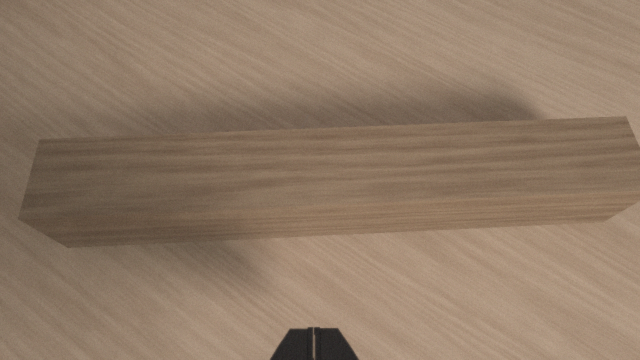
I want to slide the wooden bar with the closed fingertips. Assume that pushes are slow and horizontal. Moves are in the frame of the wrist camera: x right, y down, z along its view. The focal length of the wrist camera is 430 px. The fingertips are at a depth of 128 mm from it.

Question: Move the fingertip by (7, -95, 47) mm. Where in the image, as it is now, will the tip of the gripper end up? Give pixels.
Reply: (331, 62)

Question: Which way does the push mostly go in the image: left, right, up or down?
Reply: up

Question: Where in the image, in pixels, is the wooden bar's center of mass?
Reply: (340, 183)

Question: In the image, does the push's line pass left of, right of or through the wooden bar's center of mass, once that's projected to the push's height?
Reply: Left of it

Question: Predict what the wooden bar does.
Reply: It slides, and turns clockwise by about 30° (seen from above).
